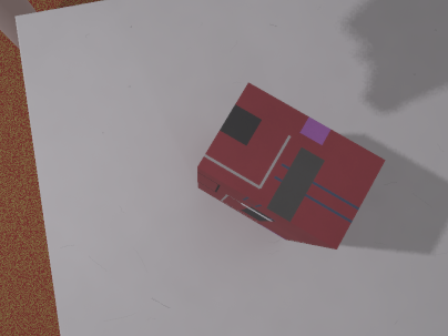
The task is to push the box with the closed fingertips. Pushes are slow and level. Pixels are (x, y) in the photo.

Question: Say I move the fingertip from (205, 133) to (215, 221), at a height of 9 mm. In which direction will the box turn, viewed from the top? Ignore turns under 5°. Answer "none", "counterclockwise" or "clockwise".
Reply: counterclockwise
